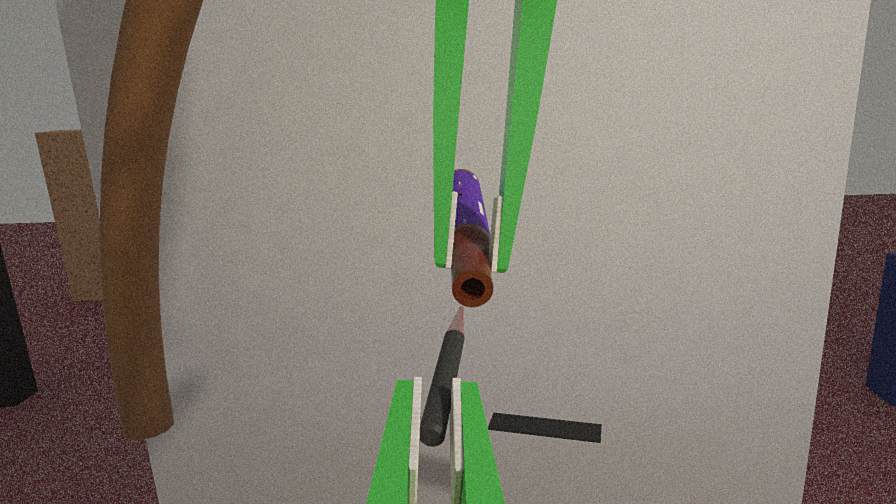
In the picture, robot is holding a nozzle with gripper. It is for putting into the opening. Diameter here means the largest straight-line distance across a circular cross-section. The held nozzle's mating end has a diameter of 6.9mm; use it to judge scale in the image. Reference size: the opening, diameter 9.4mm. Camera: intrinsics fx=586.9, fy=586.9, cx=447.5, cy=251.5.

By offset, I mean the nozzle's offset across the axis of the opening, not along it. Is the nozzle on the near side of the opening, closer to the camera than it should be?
No
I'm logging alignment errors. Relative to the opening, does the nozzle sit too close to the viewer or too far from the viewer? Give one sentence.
It sits too far from the viewer.
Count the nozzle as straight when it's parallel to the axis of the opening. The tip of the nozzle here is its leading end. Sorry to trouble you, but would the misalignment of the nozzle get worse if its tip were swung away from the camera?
Yes
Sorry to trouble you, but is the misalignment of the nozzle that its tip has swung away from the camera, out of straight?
Yes
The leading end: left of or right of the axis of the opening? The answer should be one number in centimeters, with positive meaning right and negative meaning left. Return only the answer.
-0.49
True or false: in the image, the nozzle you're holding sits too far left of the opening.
True
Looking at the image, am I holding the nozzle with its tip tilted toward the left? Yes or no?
No
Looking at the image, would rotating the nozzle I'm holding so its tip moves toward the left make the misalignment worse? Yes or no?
No
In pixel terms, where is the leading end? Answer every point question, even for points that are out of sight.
(461, 307)
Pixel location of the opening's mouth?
(472, 289)
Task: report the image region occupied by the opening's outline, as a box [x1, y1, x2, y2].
[460, 278, 485, 299]
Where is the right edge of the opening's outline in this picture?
(485, 288)
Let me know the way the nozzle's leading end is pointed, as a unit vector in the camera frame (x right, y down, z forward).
[0.12, -0.32, 0.94]
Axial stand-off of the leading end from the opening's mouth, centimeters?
0.35 cm
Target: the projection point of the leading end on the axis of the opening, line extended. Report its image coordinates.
(473, 293)
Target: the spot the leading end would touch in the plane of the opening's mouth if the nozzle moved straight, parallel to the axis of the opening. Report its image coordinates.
(461, 302)
